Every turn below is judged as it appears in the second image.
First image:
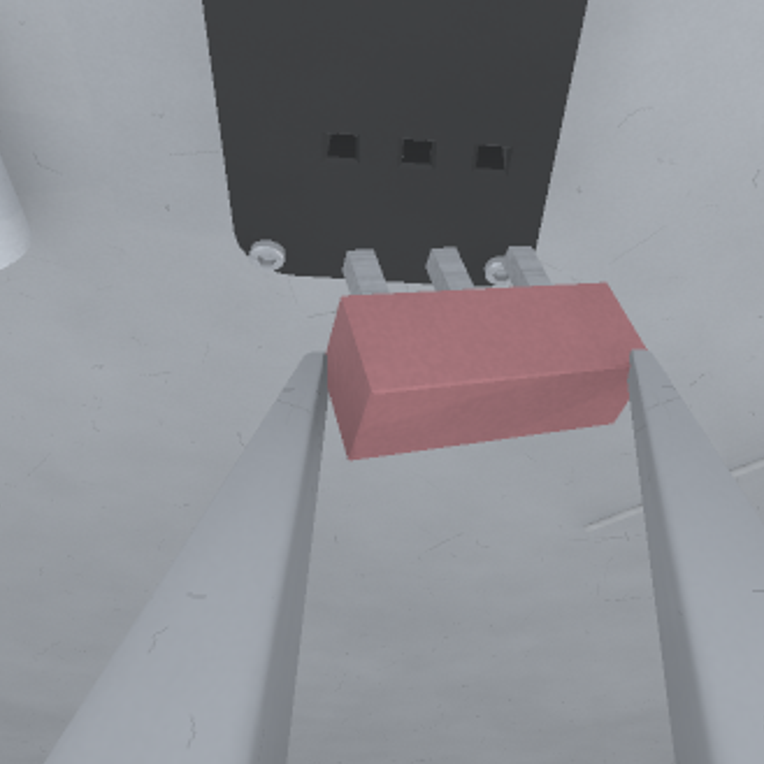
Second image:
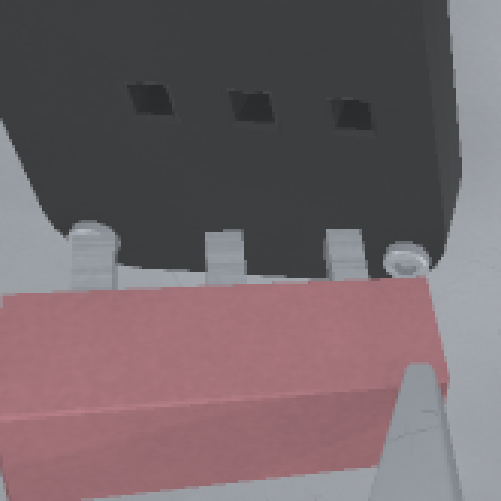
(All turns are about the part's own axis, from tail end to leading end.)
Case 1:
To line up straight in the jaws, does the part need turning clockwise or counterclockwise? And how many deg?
Counterclockwise, 18 degrees
